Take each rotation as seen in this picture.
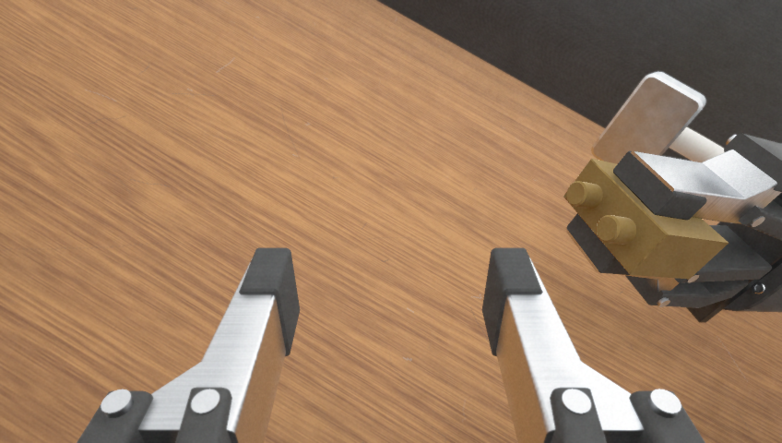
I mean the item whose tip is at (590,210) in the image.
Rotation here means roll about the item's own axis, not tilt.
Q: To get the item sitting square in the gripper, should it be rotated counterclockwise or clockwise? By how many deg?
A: Clockwise, 1°
